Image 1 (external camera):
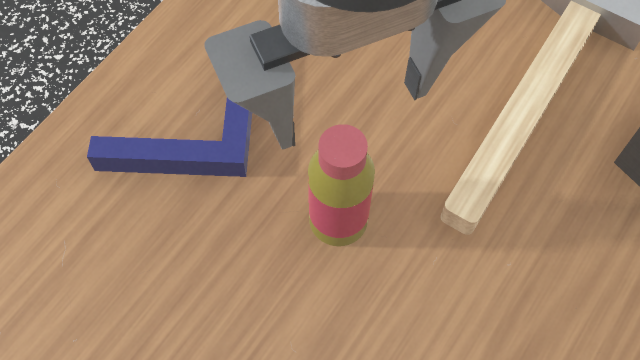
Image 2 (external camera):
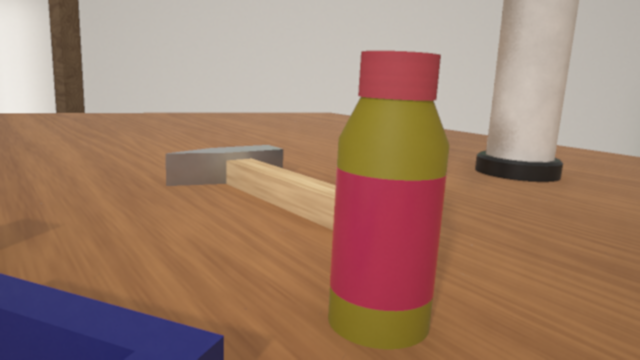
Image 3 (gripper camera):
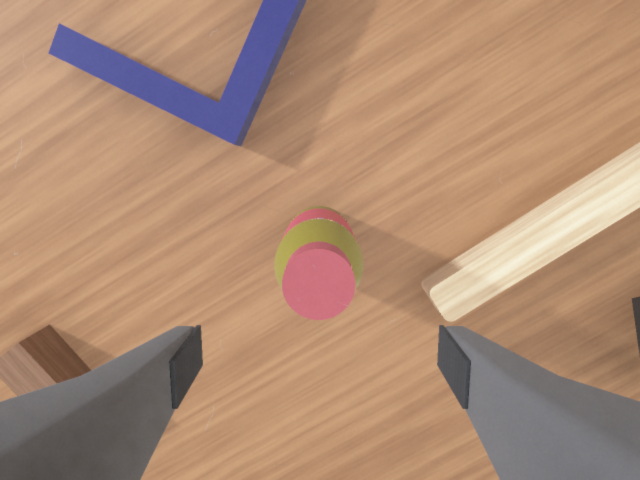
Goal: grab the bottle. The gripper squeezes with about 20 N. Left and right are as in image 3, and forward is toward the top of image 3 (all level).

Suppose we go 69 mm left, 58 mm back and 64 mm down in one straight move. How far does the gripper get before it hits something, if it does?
All the way
